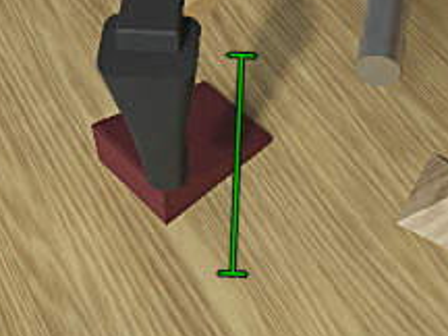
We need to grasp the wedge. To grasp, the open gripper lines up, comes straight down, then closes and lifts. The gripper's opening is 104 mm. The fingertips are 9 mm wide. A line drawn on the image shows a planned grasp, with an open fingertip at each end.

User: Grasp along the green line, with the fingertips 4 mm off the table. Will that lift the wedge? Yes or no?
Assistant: No
